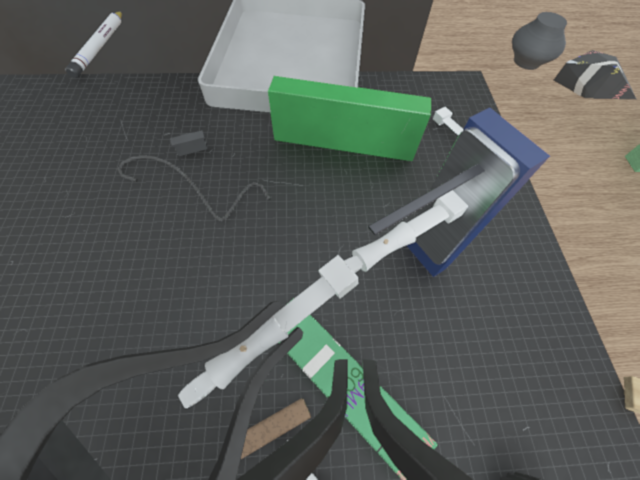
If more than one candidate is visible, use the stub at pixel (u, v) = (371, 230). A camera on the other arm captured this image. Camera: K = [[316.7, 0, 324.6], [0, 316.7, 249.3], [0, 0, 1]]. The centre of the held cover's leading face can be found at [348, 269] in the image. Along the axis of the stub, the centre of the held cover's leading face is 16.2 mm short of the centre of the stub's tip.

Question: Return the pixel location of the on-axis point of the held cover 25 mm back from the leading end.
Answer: [300, 307]
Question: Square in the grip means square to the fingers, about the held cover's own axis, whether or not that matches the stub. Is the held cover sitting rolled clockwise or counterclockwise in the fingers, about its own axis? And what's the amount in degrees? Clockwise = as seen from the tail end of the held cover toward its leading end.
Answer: 29° counterclockwise
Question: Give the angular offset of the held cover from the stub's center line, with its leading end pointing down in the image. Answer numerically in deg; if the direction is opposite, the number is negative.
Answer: -8
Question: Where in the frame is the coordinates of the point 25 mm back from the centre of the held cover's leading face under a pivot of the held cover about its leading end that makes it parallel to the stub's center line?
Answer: [296, 300]
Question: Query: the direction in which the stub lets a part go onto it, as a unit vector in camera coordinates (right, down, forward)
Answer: [0.84, -0.47, 0.27]
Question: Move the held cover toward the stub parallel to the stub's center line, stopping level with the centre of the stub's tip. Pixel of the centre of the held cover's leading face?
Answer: [379, 250]
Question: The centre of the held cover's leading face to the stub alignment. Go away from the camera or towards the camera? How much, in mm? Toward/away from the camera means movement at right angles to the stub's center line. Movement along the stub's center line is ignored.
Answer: 4.0 mm towards
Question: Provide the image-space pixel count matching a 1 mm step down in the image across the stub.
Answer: 2.4
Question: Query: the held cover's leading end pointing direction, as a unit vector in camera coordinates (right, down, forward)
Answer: [0.78, -0.61, 0.14]
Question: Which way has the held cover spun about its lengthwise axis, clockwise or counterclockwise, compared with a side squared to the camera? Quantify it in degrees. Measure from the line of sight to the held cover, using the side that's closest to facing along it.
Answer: 15° counterclockwise
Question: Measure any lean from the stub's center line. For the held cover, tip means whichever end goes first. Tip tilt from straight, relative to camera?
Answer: 8° toward the camera.
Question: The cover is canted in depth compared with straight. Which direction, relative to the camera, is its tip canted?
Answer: Toward the camera
